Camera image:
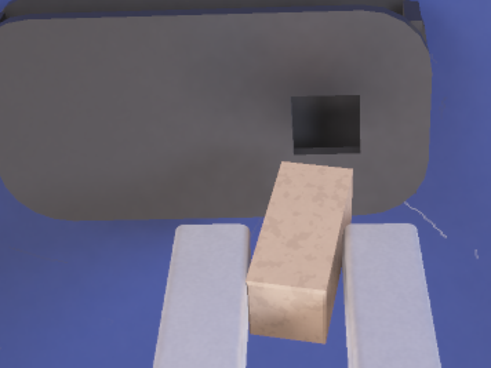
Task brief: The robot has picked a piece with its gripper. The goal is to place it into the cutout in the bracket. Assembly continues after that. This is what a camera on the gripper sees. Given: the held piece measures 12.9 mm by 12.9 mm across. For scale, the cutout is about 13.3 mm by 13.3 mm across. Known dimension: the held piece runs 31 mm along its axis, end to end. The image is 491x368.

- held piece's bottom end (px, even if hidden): (317, 190)
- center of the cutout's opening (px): (326, 125)
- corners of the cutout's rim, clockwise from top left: (290, 96), (359, 94), (360, 153), (293, 154)
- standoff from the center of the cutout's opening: 15.9 mm
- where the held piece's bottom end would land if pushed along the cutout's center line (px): (318, 144)

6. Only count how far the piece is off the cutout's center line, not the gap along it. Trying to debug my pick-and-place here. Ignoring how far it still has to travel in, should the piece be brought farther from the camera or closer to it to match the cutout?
Closer

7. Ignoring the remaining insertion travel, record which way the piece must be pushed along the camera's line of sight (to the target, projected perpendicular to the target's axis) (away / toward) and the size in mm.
Toward, 4.3 mm

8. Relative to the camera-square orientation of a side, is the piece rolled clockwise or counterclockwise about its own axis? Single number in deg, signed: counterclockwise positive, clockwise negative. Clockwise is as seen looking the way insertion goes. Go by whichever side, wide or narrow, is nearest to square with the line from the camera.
11

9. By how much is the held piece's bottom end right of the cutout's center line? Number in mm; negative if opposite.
-1.4

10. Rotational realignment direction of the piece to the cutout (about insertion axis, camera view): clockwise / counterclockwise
counterclockwise

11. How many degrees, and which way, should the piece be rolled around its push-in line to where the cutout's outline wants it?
2° counterclockwise.

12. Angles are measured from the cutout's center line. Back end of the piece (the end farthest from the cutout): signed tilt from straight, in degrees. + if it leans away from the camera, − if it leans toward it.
7°

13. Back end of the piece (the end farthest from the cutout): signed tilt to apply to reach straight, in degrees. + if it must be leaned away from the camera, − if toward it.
-7°
